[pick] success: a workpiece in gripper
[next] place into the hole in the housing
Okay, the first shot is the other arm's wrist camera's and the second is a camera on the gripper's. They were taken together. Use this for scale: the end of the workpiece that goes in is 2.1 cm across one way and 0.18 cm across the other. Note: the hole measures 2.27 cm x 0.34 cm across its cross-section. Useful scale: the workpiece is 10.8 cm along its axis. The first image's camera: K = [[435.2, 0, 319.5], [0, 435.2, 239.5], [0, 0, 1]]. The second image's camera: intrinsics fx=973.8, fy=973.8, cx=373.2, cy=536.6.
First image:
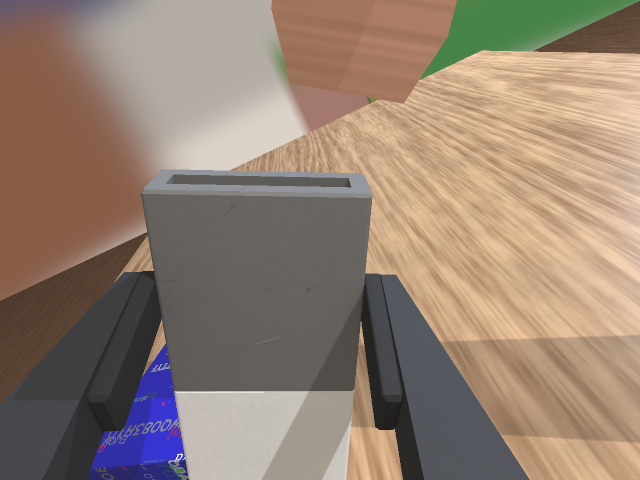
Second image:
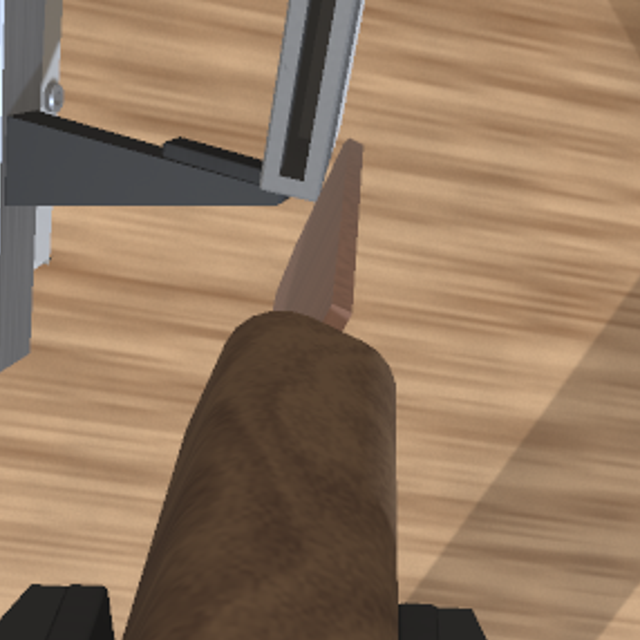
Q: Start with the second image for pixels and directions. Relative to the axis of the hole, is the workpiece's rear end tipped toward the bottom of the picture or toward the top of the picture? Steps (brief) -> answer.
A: Tip at (321, 198)
50 mm back along its center line: (290, 398)
If it were straight, that would be at (282, 332)
The difference has a component of 68.2 px toward the bottom of the picture
At about 11.09 px/mm, that's 68.2 / 11.09 = 6.1 mm
Its rear end leans asin(6.1 / 50) = 7° that way, so its tip points toward the top of the picture
So: down
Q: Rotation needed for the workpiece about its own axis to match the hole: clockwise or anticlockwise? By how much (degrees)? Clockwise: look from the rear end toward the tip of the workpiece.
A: anticlockwise, 14 degrees
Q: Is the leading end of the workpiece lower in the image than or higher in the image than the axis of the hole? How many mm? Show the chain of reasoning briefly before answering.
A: Tip at (321, 198), hole at (306, 89)
Gap along the axis ≈ 10.2 mm
Pushed straight in, it lands at (326, 181)
Its miss has a component of 91.8 px toward the bottom of the picture
Scale that way ≈ 8.02 px/mm
Offset = 91.8 / 8.02 = 11.4 mm
So: lower, 11.4 mm
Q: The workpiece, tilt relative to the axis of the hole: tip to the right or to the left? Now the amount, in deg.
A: 0 degrees
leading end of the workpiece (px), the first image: (346, 92)
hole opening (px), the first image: (260, 180)
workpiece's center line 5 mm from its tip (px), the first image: (353, 50)
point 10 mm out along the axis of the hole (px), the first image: (257, 98)
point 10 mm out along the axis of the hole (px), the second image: (300, 100)
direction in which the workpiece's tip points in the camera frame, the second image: [0.01, -0.62, 0.78]
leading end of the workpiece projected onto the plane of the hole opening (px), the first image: (341, 170)
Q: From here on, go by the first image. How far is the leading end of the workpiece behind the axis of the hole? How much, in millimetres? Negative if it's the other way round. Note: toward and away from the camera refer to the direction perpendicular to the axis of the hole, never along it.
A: 4.8
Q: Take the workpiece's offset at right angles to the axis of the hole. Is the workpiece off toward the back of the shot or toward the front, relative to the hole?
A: Toward the back
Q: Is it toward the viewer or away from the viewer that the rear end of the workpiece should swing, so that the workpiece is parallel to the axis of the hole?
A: toward
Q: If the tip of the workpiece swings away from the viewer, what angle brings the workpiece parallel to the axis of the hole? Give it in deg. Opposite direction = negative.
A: 2
